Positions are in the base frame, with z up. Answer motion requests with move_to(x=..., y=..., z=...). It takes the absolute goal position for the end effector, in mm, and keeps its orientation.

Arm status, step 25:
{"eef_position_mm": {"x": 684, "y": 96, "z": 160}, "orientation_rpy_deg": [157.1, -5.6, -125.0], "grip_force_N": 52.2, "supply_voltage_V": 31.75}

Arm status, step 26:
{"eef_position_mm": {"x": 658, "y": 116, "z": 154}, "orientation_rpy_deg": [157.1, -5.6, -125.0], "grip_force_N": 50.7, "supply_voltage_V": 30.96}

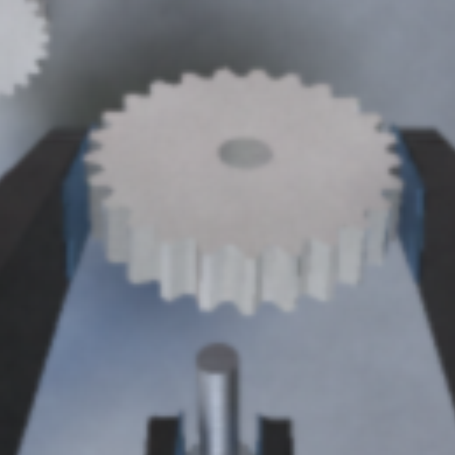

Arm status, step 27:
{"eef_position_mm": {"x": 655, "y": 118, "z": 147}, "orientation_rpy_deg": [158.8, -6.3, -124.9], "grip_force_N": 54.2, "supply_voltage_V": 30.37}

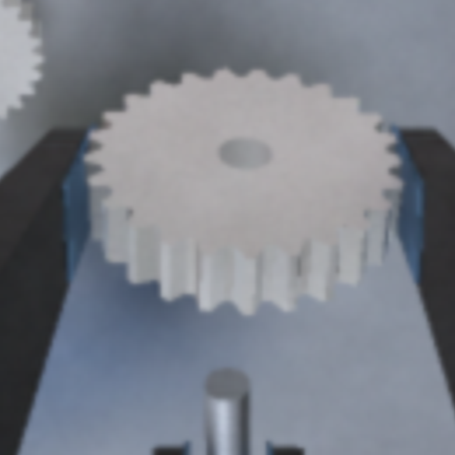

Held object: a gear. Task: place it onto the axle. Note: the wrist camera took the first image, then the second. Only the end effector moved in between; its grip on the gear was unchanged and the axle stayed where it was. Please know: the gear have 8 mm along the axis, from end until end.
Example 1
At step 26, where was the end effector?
{"x": 658, "y": 116, "z": 154}
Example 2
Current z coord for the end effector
147
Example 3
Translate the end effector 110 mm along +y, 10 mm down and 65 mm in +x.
move_to(x=720, y=228, z=137)
